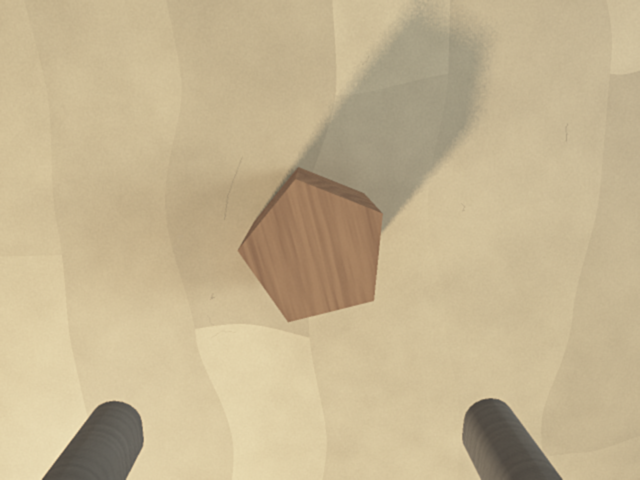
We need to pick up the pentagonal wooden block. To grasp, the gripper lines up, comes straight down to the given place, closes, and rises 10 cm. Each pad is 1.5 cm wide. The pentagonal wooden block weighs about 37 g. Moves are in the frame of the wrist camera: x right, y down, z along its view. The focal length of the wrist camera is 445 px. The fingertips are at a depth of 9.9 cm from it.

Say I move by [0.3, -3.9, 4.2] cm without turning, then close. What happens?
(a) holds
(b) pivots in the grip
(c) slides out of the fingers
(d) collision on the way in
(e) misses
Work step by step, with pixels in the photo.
Open fingertips: [208, 247] and [429, 247]
Their height above the table: 4.0 cm
Way in: clear.
The fingers overlap it by 0.5 cm from their tips.
Width at the pads: 4.3 cm
Once gripped, the pads press on it head-on.
Weight: about 37 g
Center of mass: [314, 237], 0.1 cm horizontally from the middle of where it's gripped
The pads can hold that.
Answer: a
